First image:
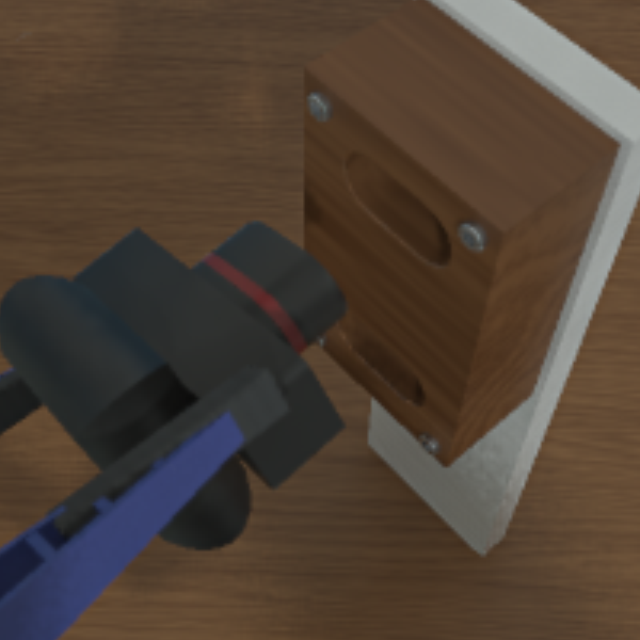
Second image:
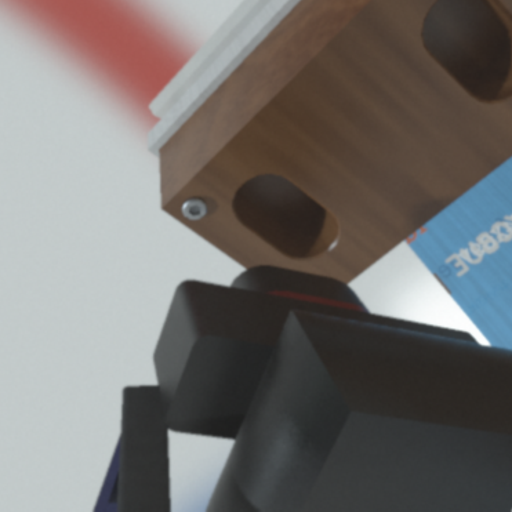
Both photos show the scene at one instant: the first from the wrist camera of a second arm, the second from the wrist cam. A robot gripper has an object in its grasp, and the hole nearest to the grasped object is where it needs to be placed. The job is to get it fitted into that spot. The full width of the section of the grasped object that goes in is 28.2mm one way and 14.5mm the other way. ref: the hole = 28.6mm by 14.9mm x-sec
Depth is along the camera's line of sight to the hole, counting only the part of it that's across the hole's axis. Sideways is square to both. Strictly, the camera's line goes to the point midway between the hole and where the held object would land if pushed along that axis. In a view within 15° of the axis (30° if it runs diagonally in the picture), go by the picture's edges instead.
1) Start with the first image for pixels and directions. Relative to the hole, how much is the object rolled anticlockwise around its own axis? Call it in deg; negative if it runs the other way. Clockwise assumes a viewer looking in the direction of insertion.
23.4
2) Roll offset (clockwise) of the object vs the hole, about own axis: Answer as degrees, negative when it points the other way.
-23.4
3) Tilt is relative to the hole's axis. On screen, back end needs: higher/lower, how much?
Higher, 4.5°
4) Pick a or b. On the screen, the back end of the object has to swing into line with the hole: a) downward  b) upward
b
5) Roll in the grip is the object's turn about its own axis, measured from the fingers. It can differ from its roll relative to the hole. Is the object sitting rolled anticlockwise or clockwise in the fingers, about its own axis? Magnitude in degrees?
17.2° clockwise
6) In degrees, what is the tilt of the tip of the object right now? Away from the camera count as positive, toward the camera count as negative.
-8.9°
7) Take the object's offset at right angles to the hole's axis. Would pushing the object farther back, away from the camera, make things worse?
No
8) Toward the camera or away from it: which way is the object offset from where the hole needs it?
Toward
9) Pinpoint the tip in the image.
(299, 264)
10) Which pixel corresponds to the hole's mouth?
(395, 209)
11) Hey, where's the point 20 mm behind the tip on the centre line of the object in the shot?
(212, 337)
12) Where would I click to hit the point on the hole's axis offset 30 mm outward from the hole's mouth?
(272, 297)
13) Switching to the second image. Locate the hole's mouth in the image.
(287, 218)
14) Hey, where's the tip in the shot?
(289, 300)
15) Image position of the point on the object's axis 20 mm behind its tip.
(327, 365)
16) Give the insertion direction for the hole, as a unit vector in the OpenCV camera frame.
[0.00, -0.51, 0.86]
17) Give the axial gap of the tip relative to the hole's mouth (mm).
24.2
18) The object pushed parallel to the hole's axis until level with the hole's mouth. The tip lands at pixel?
(269, 231)
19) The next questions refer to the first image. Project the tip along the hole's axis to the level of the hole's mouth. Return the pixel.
(400, 194)
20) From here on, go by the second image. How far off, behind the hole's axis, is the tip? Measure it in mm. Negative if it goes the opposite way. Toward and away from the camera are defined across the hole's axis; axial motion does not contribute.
2.0
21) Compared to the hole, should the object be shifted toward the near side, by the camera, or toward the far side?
Toward the near side, 2.0 mm.
